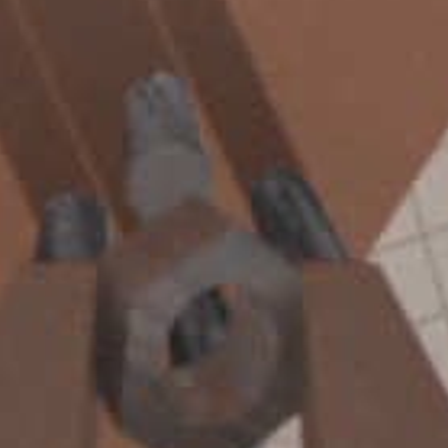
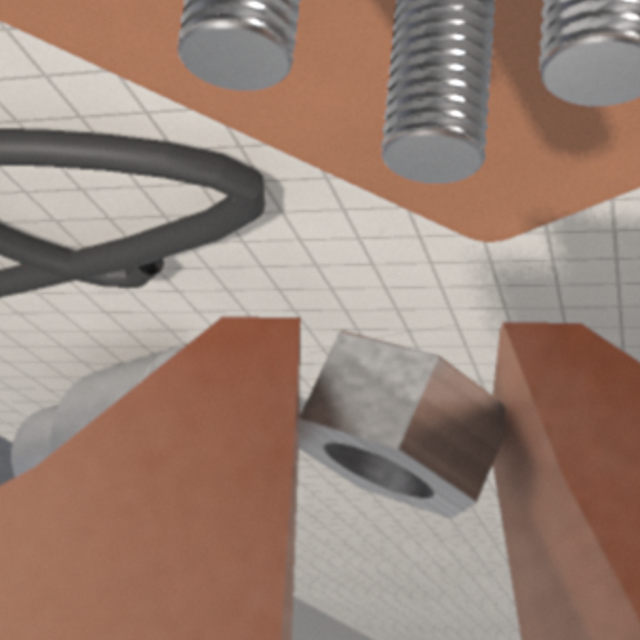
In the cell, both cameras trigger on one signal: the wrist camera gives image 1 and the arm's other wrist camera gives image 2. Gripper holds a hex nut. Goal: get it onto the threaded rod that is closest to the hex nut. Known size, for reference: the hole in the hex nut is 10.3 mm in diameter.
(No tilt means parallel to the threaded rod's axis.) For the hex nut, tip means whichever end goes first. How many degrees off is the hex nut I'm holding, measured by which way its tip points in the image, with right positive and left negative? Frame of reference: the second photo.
18°
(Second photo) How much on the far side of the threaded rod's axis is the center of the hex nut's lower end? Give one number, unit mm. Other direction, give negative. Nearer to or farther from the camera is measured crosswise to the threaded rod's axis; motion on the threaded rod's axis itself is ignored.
-1.8
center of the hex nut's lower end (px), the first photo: (180, 304)
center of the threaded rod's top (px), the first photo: (169, 186)
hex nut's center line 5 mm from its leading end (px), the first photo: (203, 332)
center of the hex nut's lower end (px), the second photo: (416, 383)
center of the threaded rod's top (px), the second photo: (432, 160)
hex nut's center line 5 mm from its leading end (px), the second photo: (394, 434)
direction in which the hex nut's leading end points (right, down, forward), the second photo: [0.41, -0.87, 0.25]
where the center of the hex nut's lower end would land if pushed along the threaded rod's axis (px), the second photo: (435, 150)
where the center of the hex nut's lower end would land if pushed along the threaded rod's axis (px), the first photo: (168, 202)
